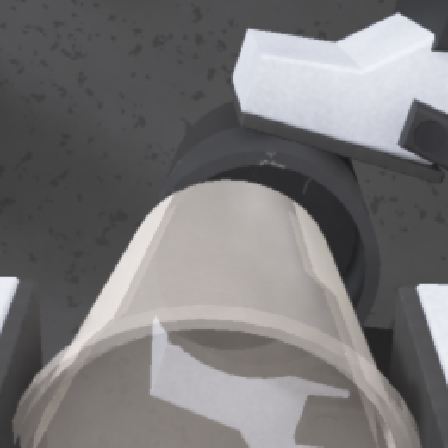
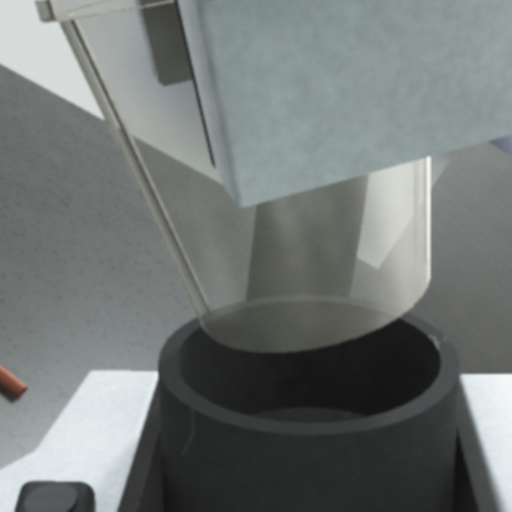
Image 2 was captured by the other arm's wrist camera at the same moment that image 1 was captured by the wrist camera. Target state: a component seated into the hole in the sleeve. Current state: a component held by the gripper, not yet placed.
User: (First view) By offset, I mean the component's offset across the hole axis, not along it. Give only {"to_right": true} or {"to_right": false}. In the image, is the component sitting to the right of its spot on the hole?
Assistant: {"to_right": false}
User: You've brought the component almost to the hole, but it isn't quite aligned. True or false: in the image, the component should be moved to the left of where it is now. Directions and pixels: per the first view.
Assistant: False
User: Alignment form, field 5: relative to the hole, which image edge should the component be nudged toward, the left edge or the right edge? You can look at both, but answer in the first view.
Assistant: Right edge
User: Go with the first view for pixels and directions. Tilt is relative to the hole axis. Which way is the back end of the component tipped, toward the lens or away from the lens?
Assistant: Away from the lens
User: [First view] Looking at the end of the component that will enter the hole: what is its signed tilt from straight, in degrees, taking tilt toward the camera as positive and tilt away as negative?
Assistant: 13°
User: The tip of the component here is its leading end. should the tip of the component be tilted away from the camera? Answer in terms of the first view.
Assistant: yes
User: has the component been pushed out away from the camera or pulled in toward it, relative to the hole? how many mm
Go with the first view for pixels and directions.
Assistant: pulled in toward the camera, 1.6 mm
